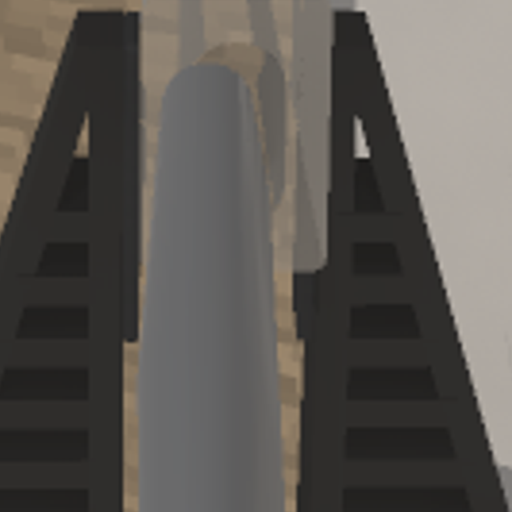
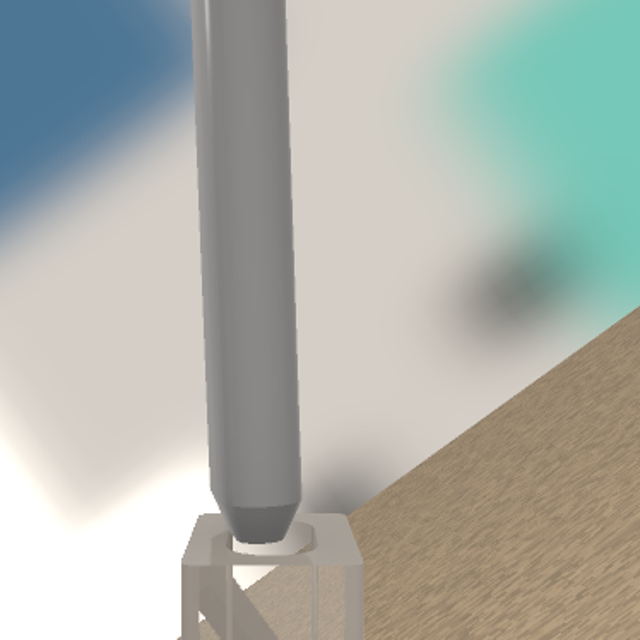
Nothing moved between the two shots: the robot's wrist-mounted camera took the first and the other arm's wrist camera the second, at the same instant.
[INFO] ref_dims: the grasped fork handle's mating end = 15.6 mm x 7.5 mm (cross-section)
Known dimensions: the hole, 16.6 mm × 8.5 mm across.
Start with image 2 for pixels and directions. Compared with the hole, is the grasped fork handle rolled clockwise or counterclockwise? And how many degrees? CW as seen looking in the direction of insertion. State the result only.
11 deg counterclockwise
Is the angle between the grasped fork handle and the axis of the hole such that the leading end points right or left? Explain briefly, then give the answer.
Leading end at (255, 533)
30 mm back along its center line: (244, 222)
If it were straight, that would be at (255, 222)
The difference has a component of 11.1 px left
At about 10.53 px/mm, that's 11.1 / 10.53 = 1.1 mm
Its back end leans asin(1.1 / 30) = 2° that way, so its leading end points right
Final answer: Right
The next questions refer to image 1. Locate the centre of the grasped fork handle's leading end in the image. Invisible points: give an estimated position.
(216, 136)
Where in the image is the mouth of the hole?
(235, 137)
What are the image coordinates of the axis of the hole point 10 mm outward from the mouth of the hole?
(240, 179)
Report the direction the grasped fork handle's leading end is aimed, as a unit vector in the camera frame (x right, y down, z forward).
[0.00, -0.22, 0.98]
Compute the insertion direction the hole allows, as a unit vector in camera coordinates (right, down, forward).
[-0.04, -0.22, 0.97]
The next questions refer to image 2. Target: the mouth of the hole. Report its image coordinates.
(272, 536)
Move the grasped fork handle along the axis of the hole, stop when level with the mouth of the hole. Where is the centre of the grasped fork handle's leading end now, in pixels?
(255, 535)
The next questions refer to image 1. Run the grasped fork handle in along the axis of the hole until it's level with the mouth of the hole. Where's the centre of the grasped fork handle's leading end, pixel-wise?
(216, 135)
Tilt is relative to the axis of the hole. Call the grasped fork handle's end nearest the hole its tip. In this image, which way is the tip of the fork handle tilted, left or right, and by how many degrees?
Right, 2 degrees
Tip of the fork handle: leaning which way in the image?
Right
